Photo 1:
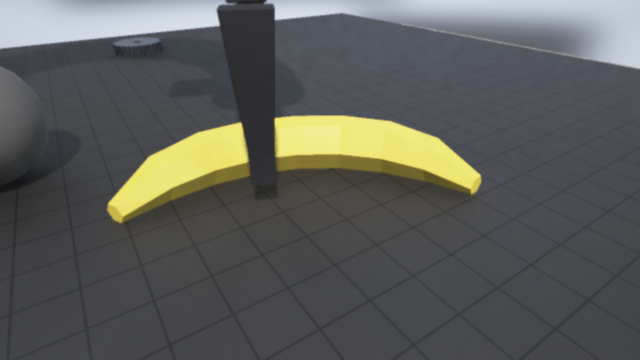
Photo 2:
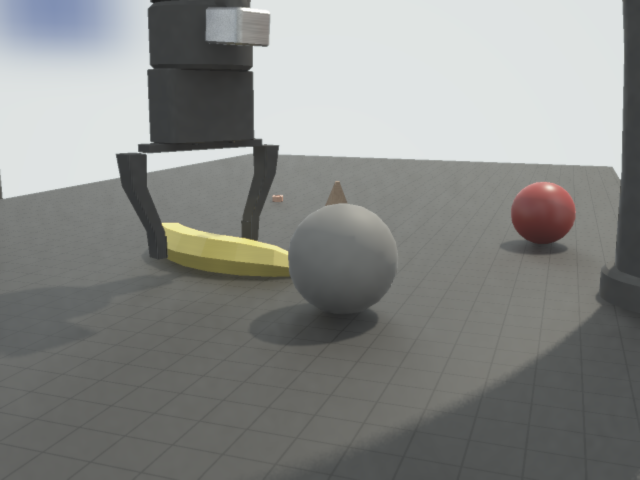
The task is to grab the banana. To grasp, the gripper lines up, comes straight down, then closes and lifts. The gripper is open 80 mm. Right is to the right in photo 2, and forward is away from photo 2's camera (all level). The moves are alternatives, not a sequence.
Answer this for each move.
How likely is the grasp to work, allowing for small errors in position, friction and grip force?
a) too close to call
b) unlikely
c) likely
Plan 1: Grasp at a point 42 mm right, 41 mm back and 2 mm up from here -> b
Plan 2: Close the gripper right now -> a
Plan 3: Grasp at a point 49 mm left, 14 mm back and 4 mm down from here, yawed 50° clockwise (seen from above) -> b
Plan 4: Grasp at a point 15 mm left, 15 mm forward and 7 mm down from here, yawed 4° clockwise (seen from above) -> c
